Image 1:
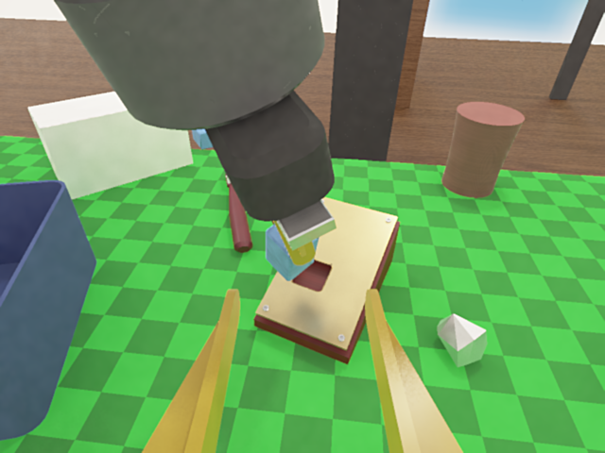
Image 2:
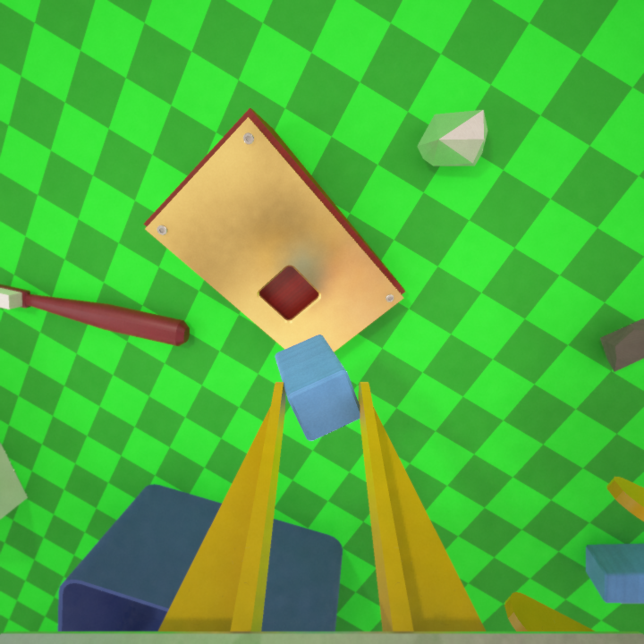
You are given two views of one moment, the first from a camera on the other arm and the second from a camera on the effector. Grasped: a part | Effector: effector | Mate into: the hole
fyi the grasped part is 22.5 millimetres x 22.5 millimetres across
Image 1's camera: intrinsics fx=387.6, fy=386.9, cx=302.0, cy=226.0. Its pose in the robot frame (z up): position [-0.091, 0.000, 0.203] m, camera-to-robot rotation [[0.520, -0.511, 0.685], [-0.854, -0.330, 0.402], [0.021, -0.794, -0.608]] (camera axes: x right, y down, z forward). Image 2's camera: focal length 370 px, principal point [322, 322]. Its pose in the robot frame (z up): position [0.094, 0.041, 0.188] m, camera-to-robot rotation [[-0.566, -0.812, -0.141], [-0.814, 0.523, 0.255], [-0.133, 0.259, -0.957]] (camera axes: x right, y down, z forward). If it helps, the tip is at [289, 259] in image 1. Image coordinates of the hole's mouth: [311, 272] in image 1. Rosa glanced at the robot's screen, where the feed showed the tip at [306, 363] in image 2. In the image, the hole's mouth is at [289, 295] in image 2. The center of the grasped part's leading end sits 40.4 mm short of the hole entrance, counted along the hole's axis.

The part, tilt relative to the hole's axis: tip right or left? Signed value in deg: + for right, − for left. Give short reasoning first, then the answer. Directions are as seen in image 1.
Tip at [289, 259]
10 mm back along its center line: [290, 252]
If it were straight, that would be at [287, 251]
The difference has a component of 2.9 px right
At about 1.65 px/mm, that's 2.9 / 1.65 = 1.8 mm
Its back end leans asin(1.8 / 10) = 10° that way, so its tip points left
Answer: -10
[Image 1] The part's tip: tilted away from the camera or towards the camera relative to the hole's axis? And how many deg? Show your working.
If it were straight, the part would be seen about 32° from end-on
It's seen about 25° from end-on
Its back end leans 32 - 25 = 7° towards the camera, so its tip points away from the camera
Answer: 7° away
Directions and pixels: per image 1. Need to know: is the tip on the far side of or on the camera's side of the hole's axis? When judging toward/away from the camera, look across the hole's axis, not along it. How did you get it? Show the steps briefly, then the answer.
Image 1: tip at [289, 259], hole at [311, 272]
Image 2: tip at [306, 363], hole at [289, 295]
Let g be the gap along the axis, d the offset away from image 1's camera, and s the offset to the right in image 1
s ≈ -12.4 mm
In image 1 it looks 10.8 mm out along the axis: 0.49 g + 0.87 d + 0.04 s = 10.8
In image 2 it looks 7.1 mm across the axis (right is positive): -0.98 d + 0.18 s = 7.1
Solving: g = 40.0 mm, d = -9.5 mm
Answer: Camera's side
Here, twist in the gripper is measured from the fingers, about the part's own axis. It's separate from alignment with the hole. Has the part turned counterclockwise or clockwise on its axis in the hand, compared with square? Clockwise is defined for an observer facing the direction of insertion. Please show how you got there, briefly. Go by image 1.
Across its tip, its midline runs from [279, 248] to [300, 271]
Square in the fingers, that would run from [283, 246] to [295, 273]
So it's rolled about 20° counterclockwise
Answer: Counterclockwise
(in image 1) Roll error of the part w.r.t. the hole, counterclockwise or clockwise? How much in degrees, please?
23° clockwise
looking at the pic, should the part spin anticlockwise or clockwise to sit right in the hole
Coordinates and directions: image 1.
anticlockwise
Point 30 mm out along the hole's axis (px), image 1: [307, 251]
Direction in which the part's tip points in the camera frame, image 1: [-0.08, 0.50, 0.86]
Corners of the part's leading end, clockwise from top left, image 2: [276, 354], [320, 335], [334, 372], [293, 391]
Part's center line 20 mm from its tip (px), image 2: [317, 386]
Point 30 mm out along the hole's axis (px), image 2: [289, 324]
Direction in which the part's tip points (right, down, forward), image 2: [-0.25, -0.35, 0.91]
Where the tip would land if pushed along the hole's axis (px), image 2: [303, 319]
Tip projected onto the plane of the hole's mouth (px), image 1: [297, 288]
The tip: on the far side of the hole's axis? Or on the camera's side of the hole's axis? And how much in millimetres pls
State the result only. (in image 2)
14.3 mm to the far side
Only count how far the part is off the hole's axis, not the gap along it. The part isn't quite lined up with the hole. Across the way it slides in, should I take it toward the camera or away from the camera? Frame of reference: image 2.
toward
